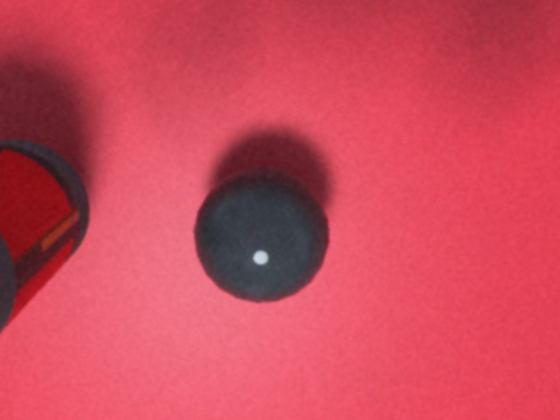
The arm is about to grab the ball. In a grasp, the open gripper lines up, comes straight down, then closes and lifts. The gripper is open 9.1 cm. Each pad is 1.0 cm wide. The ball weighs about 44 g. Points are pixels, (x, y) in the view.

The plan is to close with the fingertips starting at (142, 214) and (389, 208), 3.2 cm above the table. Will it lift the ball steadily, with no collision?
Yes.
